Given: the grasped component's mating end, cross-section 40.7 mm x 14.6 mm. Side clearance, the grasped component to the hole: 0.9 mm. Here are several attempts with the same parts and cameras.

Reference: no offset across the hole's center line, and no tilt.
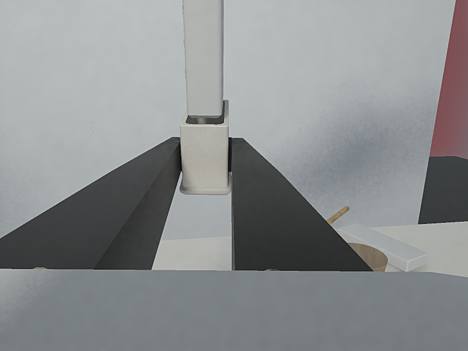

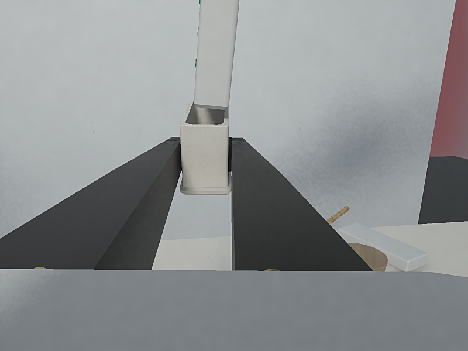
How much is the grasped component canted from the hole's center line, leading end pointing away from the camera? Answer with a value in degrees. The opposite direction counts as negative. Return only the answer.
-5
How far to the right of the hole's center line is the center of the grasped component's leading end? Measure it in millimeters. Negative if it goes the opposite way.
2.7
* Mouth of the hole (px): (207, 110)
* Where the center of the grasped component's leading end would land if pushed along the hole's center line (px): (212, 111)
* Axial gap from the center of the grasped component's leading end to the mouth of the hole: 4.6 mm

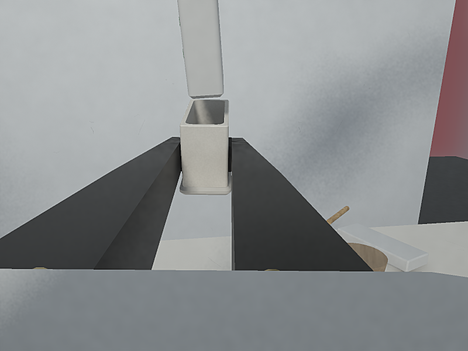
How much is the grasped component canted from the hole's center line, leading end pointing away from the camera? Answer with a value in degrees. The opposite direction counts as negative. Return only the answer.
2
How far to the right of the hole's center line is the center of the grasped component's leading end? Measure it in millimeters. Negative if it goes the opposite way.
0.5
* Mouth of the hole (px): (207, 110)
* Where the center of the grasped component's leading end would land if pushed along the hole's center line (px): (208, 110)
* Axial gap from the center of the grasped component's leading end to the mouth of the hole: 11.1 mm

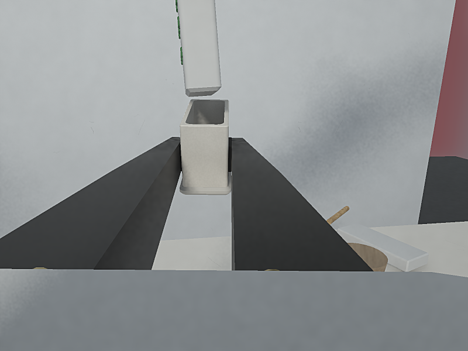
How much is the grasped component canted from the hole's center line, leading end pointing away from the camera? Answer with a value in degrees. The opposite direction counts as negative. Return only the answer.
-16
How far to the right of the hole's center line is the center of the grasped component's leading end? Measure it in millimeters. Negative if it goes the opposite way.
-2.3
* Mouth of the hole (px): (207, 110)
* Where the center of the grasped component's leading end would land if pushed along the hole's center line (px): (202, 110)
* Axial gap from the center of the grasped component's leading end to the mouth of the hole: 7.8 mm

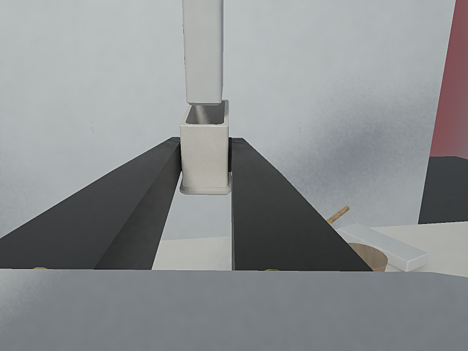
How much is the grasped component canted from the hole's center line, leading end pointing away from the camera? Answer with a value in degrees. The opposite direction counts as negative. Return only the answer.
0
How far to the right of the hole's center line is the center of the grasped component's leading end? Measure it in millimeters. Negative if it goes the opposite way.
-0.1
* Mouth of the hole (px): (207, 110)
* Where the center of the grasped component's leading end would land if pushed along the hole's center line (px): (206, 110)
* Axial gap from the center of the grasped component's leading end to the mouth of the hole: 7.3 mm

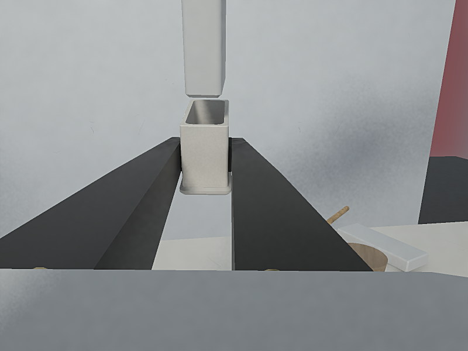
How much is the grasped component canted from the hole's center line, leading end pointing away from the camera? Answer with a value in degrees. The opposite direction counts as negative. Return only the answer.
0
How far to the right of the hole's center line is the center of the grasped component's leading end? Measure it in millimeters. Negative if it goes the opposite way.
0.3
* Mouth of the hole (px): (207, 110)
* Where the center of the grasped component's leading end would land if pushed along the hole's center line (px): (207, 113)
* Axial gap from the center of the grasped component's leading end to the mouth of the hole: 11.5 mm
